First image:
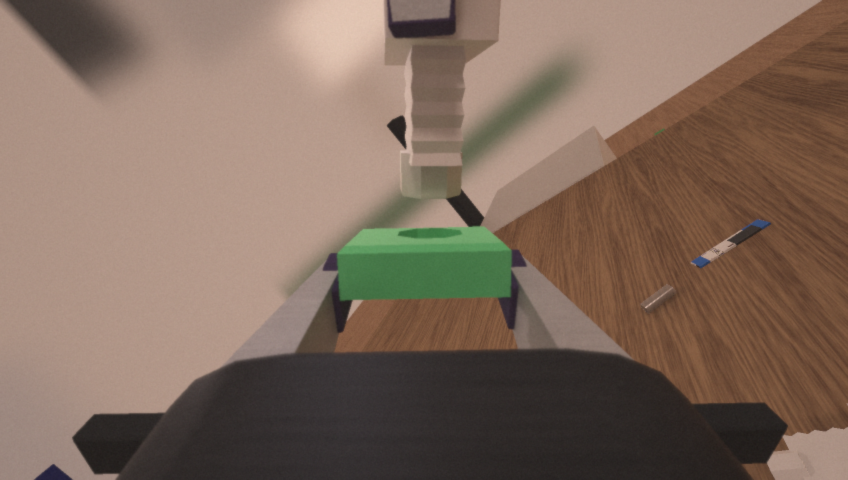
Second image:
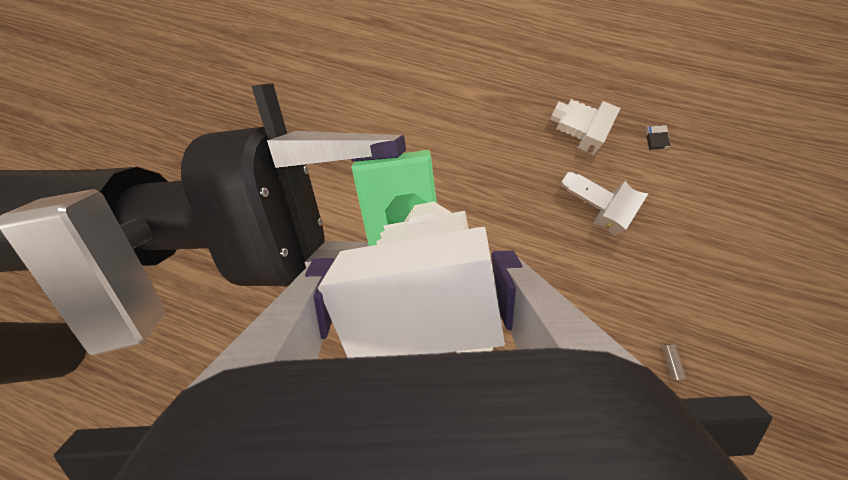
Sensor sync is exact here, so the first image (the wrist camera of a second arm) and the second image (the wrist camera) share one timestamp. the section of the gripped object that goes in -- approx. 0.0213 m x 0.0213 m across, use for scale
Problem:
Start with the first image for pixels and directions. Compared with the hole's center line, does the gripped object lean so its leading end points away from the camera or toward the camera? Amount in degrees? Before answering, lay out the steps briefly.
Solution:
Leading end at (430,193)
50 mm back along its center line: (431,40)
If it were straight, that would be at (427,46)
The difference has a component of 7.2 px toward the camera
At about 1.05 px/mm, that's 7.2 / 1.05 = 6.9 mm
Its back end leans asin(6.9 / 50) = 8° that way, so its leading end points away from the camera
Answer: 8° away

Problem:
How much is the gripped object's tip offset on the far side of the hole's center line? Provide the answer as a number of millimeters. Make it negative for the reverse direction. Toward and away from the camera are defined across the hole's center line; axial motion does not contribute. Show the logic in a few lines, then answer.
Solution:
The first image: leading end at (430,193), hole at (429,232)
The second image: leading end at (429,223), hole at (408,215)
Let g be the gap along the axis, d the offset away from the first image's camera, and s the offset to the right in the first image
s ≈ 0.3 mm
In the first image it looks 14.5 mm out along the axis: 0.99 g + 0.16 d = 14.5
In the second image it looks 9.7 mm across the axis (right is positive): 0.99 d + 0.12 s = 9.7
Solving: g = 13.1 mm, d = 9.8 mm
Answer: 9.8

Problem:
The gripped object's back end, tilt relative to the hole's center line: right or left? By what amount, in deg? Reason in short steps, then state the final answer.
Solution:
Leading end at (430,193)
50 mm back along its center line: (431,40)
If it were straight, that would be at (427,46)
The difference has a component of 3.7 px right
At about 2.99 px/mm, that's 3.7 / 2.99 = 1.2 mm
Its back end leans asin(1.2 / 50) = 1° that way, so its leading end points left
Answer: 1° right

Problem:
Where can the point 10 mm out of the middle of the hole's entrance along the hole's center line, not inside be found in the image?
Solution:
(429,204)

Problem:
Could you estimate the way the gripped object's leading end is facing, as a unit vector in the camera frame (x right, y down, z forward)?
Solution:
[0.00, 0.95, 0.32]

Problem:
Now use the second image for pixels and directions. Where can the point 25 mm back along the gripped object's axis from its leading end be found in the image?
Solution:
(425,249)

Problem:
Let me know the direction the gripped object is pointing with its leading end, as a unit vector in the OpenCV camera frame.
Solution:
[0.10, -0.45, 0.89]

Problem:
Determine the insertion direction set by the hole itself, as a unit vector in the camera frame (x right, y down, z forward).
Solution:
[-0.04, -0.42, 0.91]

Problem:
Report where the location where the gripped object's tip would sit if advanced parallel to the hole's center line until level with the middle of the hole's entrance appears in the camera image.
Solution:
(428,213)

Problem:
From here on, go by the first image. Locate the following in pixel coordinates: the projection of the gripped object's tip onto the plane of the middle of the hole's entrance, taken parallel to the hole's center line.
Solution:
(430,228)

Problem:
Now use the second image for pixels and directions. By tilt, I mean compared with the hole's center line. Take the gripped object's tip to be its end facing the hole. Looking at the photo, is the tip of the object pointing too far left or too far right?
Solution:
It's pointing too far right.
